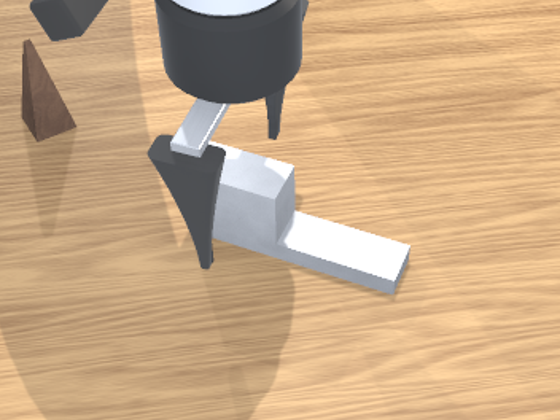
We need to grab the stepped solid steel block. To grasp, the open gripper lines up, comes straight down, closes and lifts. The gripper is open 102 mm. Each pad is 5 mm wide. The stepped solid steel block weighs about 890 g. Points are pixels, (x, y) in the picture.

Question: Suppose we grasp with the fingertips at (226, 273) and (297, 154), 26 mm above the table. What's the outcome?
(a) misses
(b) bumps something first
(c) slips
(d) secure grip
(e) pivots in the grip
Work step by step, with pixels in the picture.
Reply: Way in: clear.
The fingers overlap it by 26 mm from their tips.
Width at the pads: 28 mm
Once gripped, the pads press on it head-on.
Weight: about 890 g
Center of mass: (265, 211), 1 mm horizontally from the middle of where it's gripped
The pads can hold that.
Answer: d
